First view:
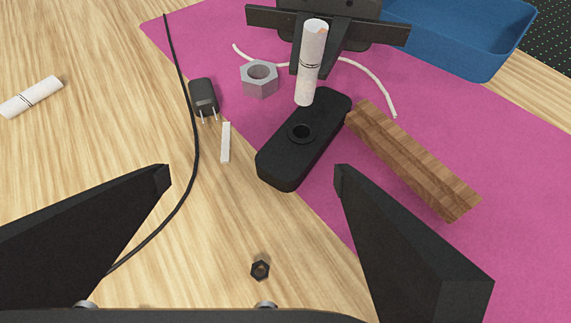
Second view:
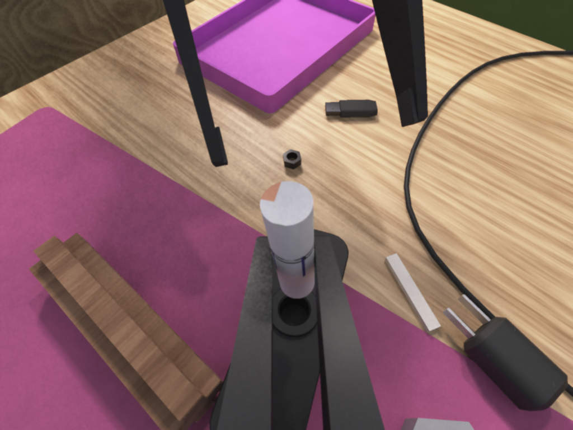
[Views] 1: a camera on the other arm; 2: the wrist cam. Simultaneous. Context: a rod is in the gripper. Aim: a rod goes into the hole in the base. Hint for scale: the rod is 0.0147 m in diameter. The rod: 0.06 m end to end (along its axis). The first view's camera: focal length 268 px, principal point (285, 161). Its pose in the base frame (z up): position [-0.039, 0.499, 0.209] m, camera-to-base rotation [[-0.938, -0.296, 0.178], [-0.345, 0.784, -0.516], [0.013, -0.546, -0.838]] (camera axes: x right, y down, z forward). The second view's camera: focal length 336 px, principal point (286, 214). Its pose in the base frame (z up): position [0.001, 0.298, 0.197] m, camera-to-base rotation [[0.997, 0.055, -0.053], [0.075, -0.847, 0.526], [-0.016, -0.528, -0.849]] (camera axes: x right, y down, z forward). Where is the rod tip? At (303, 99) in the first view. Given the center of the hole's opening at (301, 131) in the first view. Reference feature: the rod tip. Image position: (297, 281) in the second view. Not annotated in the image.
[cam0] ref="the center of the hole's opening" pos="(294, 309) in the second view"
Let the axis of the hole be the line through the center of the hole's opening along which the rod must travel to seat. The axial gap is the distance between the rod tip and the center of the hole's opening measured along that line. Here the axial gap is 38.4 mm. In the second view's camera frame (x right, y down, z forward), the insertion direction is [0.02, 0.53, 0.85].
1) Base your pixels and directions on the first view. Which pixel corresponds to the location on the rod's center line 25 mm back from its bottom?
(308, 73)
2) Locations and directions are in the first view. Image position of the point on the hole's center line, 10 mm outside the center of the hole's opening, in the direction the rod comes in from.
(302, 123)
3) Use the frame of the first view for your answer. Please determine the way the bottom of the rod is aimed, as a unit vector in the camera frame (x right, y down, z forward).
[-0.07, 0.53, 0.85]
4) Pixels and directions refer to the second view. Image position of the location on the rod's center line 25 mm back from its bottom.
(293, 256)
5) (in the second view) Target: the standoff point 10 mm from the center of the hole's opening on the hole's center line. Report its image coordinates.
(294, 303)
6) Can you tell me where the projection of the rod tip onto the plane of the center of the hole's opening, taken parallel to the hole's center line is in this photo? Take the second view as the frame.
(296, 308)
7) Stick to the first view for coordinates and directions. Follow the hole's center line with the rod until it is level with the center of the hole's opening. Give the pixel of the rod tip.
(300, 131)
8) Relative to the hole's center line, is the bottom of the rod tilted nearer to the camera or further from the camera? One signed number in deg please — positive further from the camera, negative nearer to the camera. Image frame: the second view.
0
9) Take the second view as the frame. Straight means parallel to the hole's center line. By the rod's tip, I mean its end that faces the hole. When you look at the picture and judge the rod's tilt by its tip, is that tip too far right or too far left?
The tip is too far right.
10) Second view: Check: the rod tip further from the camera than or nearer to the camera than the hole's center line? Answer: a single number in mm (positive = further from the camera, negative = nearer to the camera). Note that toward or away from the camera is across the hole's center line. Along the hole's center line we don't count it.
0
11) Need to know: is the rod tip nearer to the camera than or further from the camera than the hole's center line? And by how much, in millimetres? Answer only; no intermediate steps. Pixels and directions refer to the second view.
0 mm
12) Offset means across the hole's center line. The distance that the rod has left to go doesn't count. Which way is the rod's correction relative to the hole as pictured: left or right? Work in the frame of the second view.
Left
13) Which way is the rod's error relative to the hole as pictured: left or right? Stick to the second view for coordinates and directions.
Right
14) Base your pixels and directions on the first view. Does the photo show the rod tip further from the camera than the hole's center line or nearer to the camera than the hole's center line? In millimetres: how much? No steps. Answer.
0 mm
